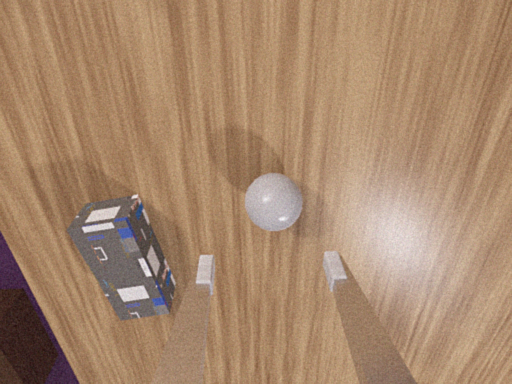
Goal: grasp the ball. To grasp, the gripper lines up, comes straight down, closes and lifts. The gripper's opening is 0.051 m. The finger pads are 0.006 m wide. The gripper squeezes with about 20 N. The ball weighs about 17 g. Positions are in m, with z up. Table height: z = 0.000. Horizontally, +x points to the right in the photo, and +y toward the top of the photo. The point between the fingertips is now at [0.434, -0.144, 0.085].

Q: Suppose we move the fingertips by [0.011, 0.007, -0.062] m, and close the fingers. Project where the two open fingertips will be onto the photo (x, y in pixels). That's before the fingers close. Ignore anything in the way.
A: [239, 181] and [321, 179]

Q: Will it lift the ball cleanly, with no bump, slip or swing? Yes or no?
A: No
